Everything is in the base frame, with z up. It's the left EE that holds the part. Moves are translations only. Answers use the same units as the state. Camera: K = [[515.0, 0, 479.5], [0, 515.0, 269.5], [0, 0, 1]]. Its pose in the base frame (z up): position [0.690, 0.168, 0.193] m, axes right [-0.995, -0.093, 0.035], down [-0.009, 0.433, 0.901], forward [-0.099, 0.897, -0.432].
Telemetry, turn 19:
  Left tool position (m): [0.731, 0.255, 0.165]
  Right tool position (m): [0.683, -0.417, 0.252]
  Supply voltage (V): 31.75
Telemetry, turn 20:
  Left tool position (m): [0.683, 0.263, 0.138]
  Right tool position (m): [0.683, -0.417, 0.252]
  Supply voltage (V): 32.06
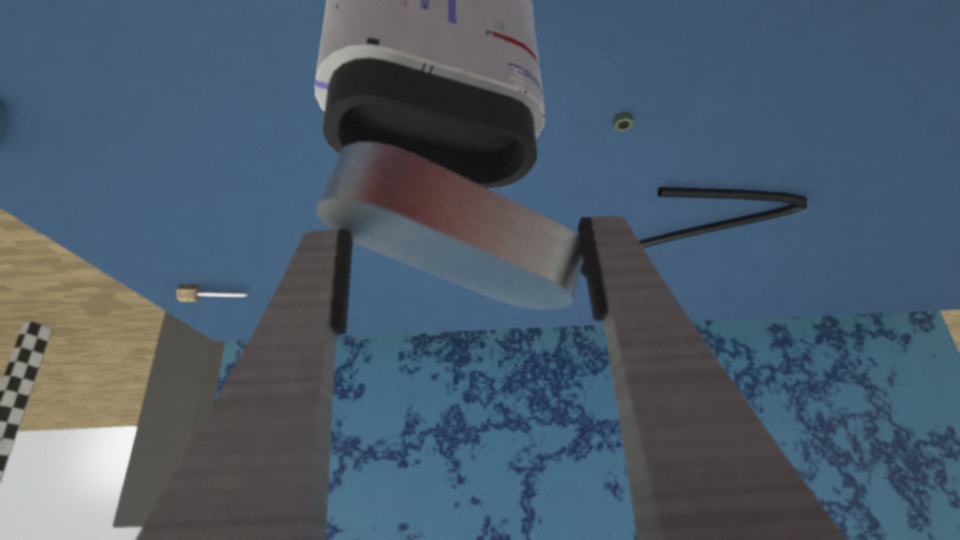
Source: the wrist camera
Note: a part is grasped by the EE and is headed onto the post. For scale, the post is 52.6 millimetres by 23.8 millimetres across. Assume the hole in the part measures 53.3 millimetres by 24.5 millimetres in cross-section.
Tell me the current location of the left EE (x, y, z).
[0.683, 0.263, 0.138]

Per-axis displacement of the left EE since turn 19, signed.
[-0.048, 0.008, -0.027]

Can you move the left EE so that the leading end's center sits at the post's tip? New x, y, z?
[0.690, 0.270, 0.116]
